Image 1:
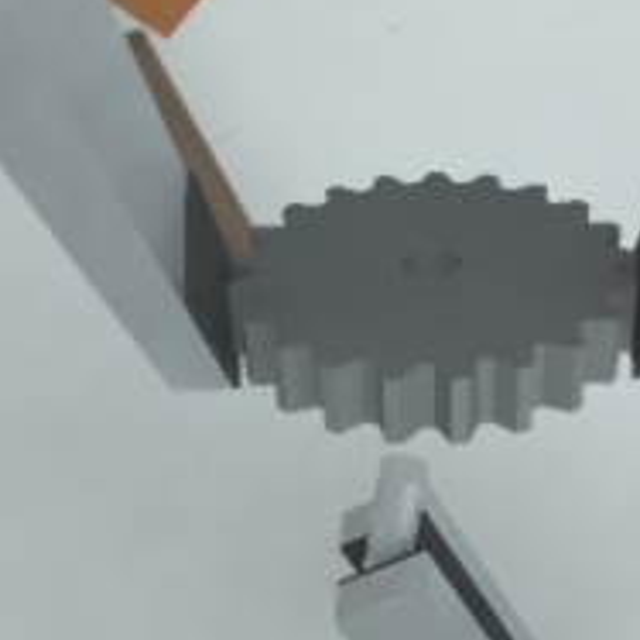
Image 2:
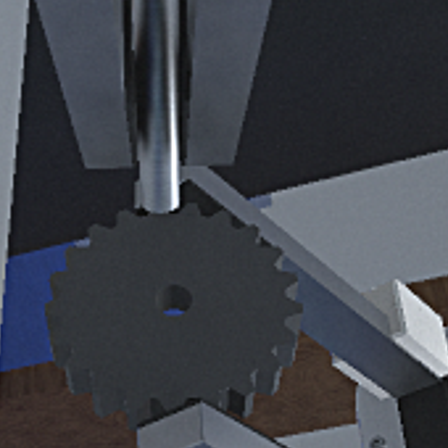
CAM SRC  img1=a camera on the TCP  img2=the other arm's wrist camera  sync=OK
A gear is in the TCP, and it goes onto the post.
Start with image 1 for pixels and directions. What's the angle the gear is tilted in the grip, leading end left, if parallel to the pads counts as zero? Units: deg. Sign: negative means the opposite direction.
0
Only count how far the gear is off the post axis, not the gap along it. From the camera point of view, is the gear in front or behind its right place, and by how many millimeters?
In front, 1.9 mm
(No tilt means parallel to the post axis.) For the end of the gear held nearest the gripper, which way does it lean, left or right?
left
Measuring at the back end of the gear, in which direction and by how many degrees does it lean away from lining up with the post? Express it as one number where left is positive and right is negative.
+9°
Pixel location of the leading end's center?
[433, 324]
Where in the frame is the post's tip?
[403, 467]
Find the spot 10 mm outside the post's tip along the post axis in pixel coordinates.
[413, 410]
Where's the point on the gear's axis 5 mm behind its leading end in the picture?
[432, 290]
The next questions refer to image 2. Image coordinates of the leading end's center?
[173, 299]
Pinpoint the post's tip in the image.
[160, 200]
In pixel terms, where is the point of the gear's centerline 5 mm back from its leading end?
[173, 314]
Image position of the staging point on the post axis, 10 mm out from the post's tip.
[161, 241]
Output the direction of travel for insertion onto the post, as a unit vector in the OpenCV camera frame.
[-0.01, -0.71, -0.70]
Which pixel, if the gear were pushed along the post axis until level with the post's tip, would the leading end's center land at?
[171, 202]
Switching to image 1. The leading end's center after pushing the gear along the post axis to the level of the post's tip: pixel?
[407, 477]
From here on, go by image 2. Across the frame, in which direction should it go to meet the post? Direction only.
left
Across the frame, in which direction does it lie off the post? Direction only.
right
